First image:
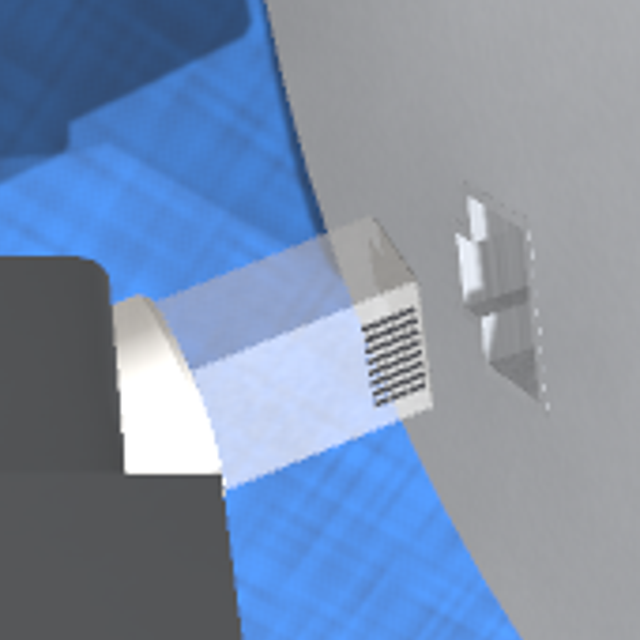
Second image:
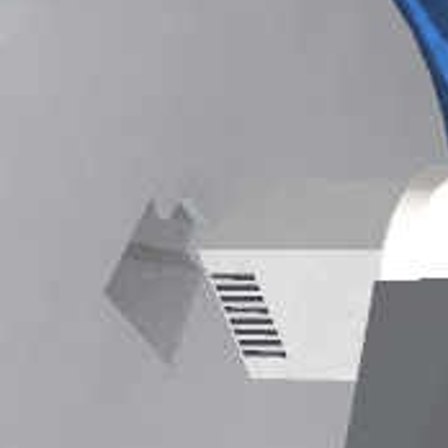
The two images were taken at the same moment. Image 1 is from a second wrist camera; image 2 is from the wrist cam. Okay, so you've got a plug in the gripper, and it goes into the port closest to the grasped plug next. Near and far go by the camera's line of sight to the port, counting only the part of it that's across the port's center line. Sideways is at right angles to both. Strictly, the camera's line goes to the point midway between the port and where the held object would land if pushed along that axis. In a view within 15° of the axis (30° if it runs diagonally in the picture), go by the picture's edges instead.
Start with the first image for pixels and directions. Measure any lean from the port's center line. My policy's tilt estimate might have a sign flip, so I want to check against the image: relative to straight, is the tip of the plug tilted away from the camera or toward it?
The tip is tilted toward the camera.
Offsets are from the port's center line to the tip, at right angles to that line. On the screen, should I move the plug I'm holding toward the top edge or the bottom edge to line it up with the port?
bottom
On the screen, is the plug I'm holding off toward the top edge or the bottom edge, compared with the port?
top
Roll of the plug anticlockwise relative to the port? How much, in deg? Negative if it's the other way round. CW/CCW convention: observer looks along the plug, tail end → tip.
-19
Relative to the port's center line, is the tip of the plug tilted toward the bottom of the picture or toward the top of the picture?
up
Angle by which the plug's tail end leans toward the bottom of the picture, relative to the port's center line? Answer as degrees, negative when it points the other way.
4
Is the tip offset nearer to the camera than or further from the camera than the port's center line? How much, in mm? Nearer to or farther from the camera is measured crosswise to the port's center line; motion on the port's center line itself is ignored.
further, 1 mm
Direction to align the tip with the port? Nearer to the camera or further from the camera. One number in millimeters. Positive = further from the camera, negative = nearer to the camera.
-1
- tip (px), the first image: [405, 310]
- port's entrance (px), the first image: [504, 298]
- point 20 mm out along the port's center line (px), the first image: [213, 394]
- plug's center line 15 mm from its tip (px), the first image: [186, 399]
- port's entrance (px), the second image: [160, 283]
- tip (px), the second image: [244, 278]
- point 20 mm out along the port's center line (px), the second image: [408, 329]
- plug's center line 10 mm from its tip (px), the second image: [366, 279]
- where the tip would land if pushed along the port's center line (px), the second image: [174, 265]
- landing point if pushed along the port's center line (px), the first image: [491, 282]
